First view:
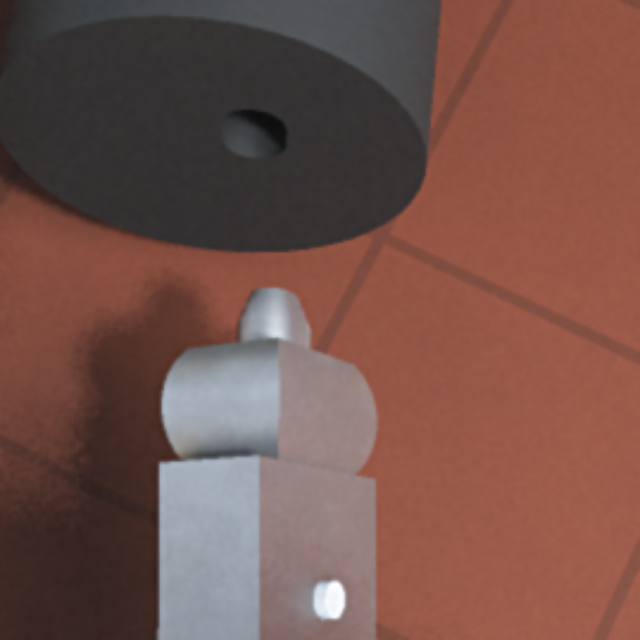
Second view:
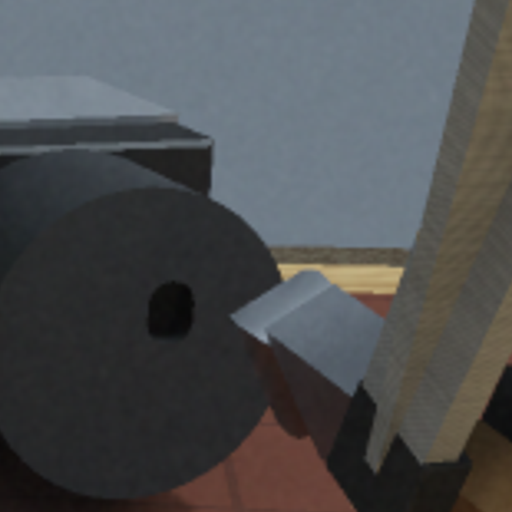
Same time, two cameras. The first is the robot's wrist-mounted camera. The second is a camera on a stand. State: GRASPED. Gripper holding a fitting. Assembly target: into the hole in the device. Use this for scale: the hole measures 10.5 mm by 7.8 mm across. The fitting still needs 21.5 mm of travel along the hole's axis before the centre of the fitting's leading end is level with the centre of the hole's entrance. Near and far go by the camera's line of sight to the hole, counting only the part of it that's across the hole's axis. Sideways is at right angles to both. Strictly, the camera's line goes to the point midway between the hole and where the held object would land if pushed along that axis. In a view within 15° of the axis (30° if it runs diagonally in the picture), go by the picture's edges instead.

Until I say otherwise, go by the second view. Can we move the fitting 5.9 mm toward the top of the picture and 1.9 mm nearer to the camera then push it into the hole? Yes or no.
No. That move goes the wrong way. Tilt the fitting's back end 5 deg toward the top of the picture and 10 deg nearer to the camera, pivoting on its leading end. Roll it 31 deg clockwise, as seen from its back end. Shift the fitting 5.9 mm toward the bottom of the picture and 1.9 mm nearer to the camera. Then guide it straight in.
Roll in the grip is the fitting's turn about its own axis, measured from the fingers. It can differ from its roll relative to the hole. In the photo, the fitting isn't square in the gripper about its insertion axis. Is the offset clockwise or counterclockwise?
Counterclockwise
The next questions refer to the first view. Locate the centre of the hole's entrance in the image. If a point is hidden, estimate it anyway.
(254,134)
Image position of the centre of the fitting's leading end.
(273,294)
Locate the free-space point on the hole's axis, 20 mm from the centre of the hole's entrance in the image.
(234,293)
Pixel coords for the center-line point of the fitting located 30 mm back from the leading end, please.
(273,566)
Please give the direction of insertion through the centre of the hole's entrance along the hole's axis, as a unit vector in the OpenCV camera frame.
[0.11, -0.97, 0.21]
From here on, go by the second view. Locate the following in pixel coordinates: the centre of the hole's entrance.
(170,312)
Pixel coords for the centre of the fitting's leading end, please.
(257,318)
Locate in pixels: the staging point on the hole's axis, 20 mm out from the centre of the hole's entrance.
(223,344)
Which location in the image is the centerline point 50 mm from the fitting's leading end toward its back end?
(446,463)
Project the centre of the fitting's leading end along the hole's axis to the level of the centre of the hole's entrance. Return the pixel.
(199,286)
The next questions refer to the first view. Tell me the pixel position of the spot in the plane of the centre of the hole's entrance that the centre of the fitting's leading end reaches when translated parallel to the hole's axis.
(294,119)
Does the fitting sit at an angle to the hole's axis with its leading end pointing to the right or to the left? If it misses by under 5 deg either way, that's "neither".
Left
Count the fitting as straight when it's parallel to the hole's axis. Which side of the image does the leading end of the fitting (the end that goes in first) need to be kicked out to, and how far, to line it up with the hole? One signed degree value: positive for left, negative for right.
-7°
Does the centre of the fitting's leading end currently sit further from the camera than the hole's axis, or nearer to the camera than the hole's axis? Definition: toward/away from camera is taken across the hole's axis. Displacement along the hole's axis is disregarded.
Nearer
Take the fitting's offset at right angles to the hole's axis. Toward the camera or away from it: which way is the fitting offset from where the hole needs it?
Toward
